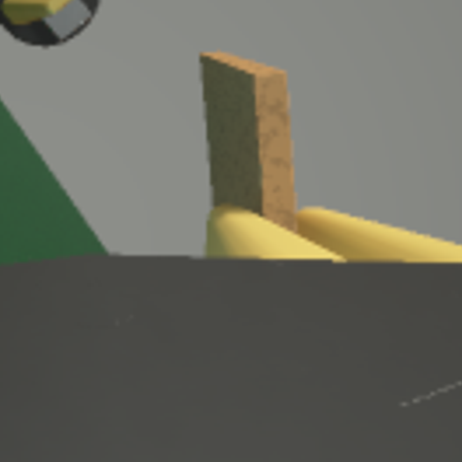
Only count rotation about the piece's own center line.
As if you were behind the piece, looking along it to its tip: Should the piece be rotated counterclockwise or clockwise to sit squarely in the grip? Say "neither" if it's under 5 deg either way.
clockwise
